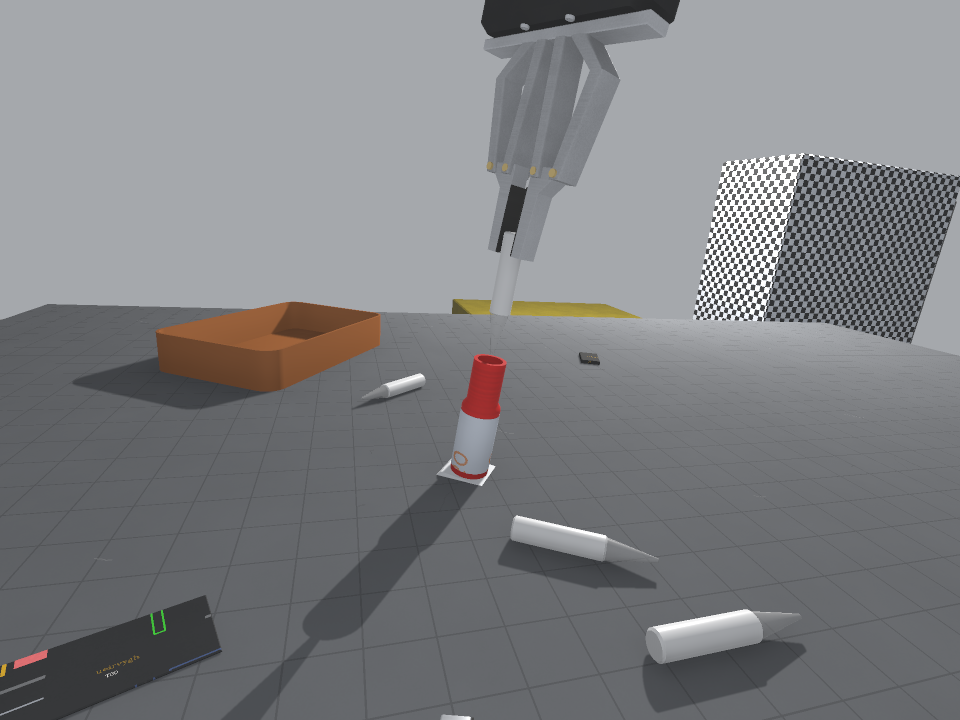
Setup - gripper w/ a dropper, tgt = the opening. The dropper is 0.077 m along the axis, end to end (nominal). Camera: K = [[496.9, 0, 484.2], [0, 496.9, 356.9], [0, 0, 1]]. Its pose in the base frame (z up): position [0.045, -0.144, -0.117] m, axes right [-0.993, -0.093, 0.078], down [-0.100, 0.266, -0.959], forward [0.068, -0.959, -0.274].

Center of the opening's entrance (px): (490,359)
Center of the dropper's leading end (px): (491,354)
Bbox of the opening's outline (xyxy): [477, 355, 503, 364]
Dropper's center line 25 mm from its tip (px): (499,316)
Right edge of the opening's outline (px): (503,362)
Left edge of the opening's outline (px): (477,357)
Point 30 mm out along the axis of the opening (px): (499,314)
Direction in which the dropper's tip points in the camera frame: [-0.18, 0.94, 0.30]
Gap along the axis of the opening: 3 mm
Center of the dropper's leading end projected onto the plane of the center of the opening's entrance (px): (490,358)
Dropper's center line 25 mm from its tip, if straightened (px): (499,316)
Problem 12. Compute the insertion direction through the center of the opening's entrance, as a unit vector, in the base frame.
[0.11, -0.03, -0.99]
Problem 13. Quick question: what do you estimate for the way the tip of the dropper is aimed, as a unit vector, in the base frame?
[0.10, -0.02, -0.99]
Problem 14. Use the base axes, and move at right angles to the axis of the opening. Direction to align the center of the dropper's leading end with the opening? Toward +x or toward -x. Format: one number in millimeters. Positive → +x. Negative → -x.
0
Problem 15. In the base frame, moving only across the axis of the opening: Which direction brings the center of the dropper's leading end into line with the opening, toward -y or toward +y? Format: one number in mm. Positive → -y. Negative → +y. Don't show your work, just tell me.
-3
